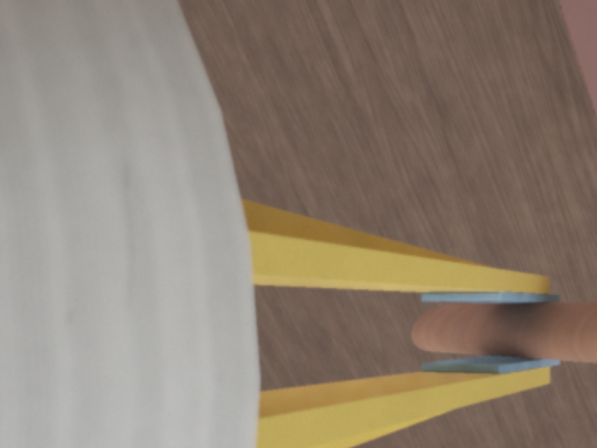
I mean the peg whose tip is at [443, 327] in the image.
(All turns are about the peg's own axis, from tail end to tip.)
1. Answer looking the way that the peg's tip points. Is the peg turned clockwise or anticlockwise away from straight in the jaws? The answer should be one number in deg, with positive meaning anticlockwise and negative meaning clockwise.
17
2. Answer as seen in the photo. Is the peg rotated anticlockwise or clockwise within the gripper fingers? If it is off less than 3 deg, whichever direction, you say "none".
anticlockwise
